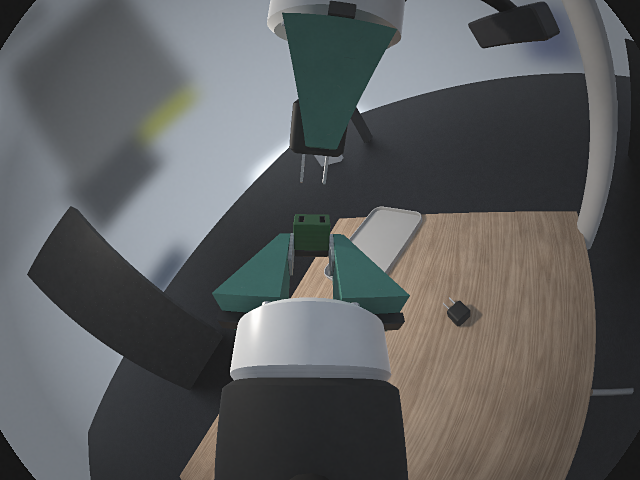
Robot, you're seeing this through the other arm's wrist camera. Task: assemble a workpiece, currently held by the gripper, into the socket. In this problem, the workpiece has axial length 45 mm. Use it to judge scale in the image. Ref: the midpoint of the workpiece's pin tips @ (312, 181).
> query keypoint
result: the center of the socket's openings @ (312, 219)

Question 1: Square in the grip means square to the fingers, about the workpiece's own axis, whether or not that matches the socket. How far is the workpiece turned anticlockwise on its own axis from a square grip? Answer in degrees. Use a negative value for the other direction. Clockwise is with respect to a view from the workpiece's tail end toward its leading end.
0
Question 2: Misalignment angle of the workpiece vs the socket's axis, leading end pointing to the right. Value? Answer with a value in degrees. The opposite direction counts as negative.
-5
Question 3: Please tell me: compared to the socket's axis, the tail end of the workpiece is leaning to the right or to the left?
Right
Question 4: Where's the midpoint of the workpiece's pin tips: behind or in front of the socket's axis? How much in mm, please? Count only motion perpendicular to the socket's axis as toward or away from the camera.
0.5 mm behind
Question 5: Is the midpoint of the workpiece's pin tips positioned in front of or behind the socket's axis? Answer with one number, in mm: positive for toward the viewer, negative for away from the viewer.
-0.5
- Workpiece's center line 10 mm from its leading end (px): (314, 164)
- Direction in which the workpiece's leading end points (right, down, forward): [-0.11, 0.84, 0.53]
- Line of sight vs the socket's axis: 63 degrees
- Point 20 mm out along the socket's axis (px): (312, 187)
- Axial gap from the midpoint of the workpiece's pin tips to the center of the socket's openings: 23.4 mm
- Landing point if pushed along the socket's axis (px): (312, 218)
